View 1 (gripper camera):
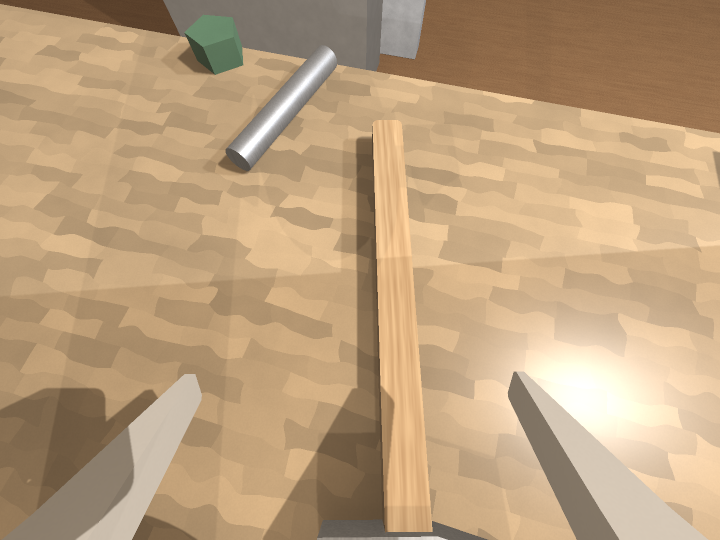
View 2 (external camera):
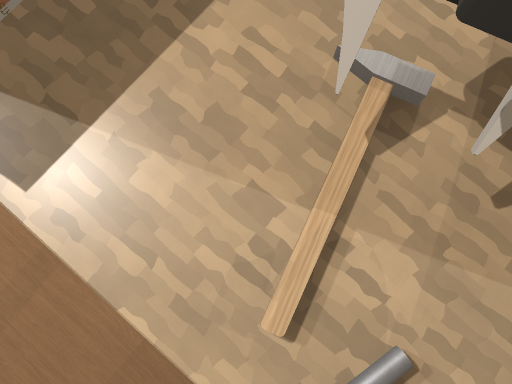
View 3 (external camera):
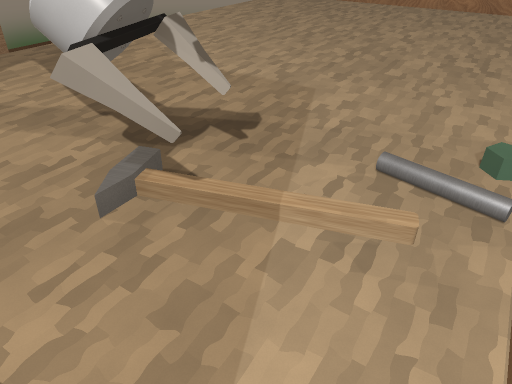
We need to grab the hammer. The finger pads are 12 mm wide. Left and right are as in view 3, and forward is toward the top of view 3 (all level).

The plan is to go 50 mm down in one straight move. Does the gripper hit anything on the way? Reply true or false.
false
